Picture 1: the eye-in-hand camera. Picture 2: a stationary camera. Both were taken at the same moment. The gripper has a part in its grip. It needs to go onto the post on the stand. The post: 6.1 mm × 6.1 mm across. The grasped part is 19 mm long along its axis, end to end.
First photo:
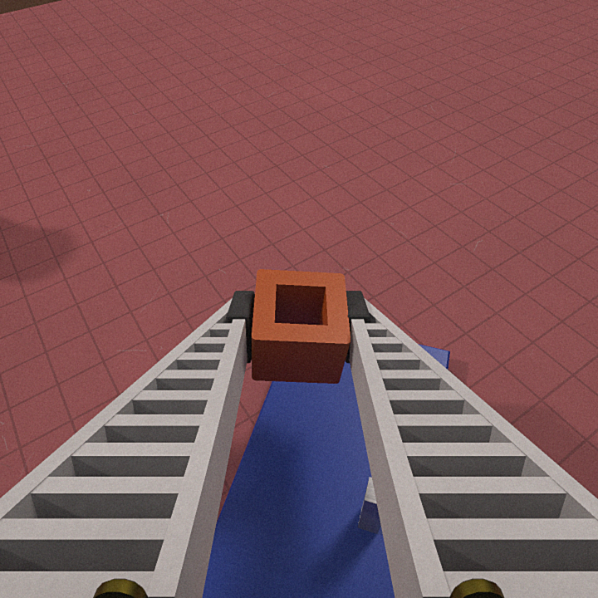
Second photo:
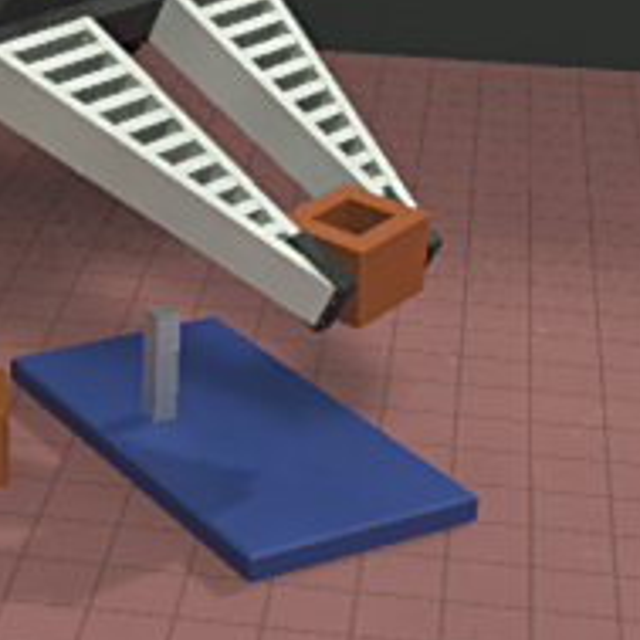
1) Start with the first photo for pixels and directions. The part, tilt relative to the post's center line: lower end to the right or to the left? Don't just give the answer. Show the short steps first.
Lower end at (296, 346)
10 mm back along its center line: (298, 325)
If it were straight, that would be at (294, 326)
The difference has a component of 3.8 px to the right
At about 3.55 px/mm, that's 3.8 / 3.55 = 1.1 mm
Its tail end leans asin(1.1 / 10) = 6° that way, so its lower end points to the left
So: Left
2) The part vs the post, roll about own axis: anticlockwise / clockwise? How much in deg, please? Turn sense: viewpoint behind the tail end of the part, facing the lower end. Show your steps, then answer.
Across its lower end, its midline runs from (254, 344) to (337, 348)
Matched to the post, that would run from (256, 334) to (336, 358)
So it's rolled about 17° anticlockwise
So: Anticlockwise, 17°
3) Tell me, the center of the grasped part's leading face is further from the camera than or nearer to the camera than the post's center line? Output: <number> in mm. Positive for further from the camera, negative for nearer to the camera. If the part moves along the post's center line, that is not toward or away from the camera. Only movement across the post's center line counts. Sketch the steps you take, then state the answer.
The first photo: lower end at (296, 346), post at (378, 491)
The second photo: lower end at (349, 293), post at (162, 310)
Let g be the gap along the axis, d the offset away from the first photo's camera, and s the offset to the right in the first photo
s ≈ -25.0 mm
In the first photo it looks 28.9 mm out along the axis: 0.32 g + 0.9 d + 0.29 s = 28.9
In the second photo it looks 5.1 mm out along the axis: 0.92 g - 0.29 d - 0.26 s = 5.1
Solving: g = 10.0 mm, d = 36.6 mm
So: 36.6
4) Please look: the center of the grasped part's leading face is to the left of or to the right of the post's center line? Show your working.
Lower end at (296, 346), post at (378, 491)
Gap along the axis ≈ 9.9 mm
Pushed straight on, it lands at (297, 364)
Its miss has a component of 87.9 px to the left
Scale that way ≈ 3.51 px/mm
Offset = 87.9 / 3.51 = 25.0 mm
So: Left
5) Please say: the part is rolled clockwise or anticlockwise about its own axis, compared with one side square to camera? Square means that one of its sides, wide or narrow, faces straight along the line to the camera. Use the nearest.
Anticlockwise
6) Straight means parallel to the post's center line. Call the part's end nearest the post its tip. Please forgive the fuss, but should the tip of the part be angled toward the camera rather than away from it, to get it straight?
No
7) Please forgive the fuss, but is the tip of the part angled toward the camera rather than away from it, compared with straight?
Yes
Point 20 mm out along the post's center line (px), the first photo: (387, 463)
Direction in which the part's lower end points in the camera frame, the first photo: [-0.08, 0.66, 0.75]
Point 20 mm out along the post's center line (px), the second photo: (165, 229)
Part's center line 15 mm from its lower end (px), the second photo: (352, 233)
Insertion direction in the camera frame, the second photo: [-0.01, 0.84, 0.54]
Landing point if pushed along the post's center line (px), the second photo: (346, 332)
